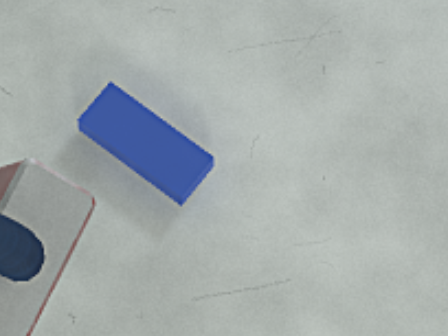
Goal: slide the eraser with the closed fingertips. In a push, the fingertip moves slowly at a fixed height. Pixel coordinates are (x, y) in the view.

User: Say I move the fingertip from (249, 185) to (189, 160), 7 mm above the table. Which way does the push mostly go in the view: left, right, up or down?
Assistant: left

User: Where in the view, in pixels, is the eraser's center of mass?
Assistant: (145, 143)

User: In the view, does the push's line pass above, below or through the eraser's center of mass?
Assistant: Through it

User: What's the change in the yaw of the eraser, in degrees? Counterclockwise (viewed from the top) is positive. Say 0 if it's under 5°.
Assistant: 0
